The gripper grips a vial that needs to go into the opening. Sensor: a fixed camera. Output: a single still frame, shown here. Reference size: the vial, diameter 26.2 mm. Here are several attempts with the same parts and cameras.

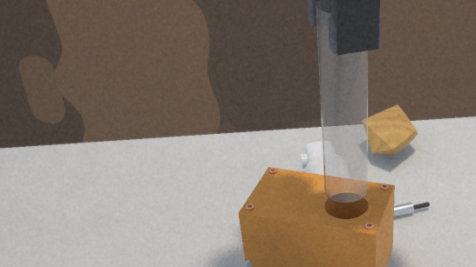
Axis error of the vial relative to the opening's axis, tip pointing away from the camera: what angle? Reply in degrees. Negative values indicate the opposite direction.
0

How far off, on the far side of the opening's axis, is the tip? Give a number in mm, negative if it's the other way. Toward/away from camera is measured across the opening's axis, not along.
0.0

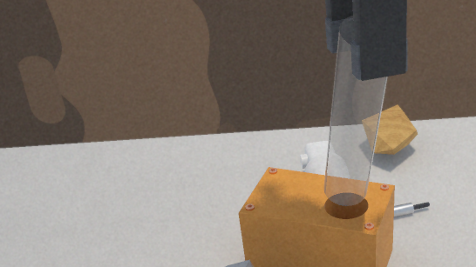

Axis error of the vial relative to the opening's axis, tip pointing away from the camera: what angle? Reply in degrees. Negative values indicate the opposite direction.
15

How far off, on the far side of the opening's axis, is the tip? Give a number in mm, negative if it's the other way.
-3.8

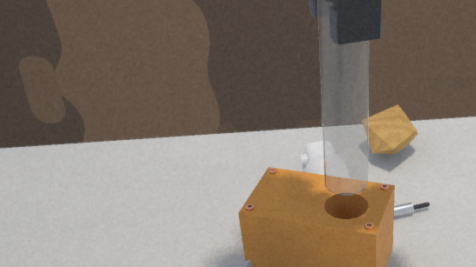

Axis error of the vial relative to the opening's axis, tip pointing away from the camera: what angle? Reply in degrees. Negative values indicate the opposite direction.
0

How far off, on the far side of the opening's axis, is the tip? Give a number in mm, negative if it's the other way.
-0.1

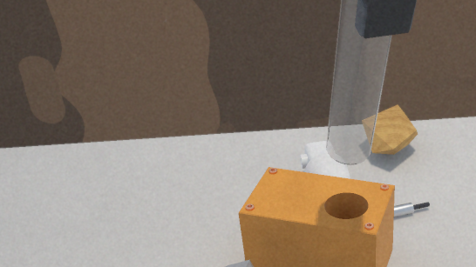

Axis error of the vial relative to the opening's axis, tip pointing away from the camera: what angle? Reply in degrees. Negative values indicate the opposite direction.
16

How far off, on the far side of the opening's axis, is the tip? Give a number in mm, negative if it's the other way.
0.2

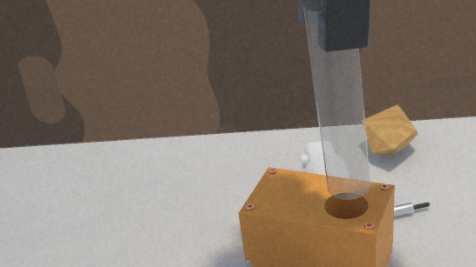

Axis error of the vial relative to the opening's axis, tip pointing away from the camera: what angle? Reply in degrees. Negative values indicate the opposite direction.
1

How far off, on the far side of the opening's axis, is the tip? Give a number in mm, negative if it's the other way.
0.7

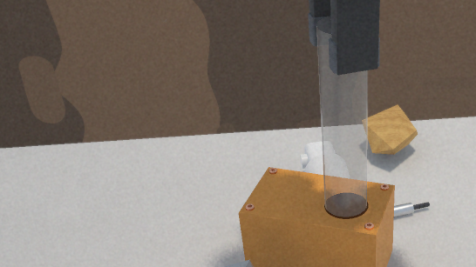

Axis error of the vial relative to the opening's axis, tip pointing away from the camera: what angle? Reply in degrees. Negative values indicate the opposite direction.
0

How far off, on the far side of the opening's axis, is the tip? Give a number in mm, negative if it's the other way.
0.2

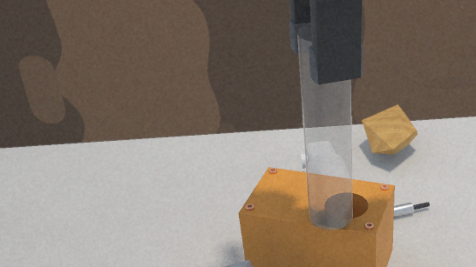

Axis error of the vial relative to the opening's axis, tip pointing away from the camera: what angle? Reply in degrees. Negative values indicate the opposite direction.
0

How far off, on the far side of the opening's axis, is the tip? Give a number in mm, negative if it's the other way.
-15.2
